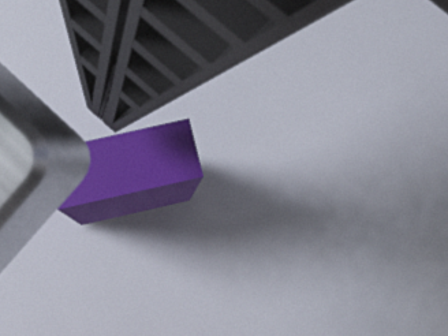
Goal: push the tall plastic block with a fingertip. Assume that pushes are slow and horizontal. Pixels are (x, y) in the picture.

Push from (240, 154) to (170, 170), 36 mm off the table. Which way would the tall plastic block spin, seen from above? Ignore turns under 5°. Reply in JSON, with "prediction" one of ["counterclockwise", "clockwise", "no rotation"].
{"prediction": "no rotation"}
